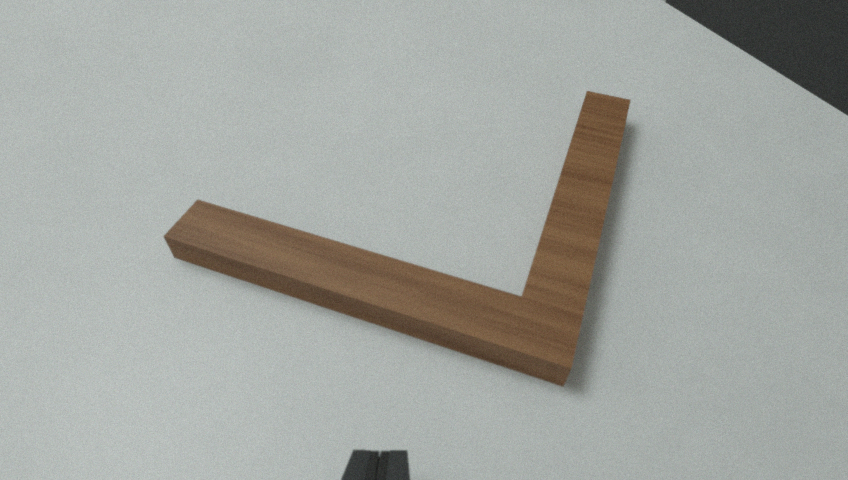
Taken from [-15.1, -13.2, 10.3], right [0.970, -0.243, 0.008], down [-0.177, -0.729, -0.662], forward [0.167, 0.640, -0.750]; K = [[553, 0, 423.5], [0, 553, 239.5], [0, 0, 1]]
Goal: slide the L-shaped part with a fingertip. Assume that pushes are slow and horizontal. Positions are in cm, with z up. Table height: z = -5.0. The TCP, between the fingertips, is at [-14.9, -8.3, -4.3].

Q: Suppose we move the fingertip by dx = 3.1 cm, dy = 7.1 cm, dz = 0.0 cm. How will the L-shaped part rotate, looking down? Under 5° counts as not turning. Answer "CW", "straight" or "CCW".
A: CW

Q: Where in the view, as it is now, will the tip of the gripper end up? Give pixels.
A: [430, 251]

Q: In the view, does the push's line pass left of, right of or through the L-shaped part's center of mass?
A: Left of it
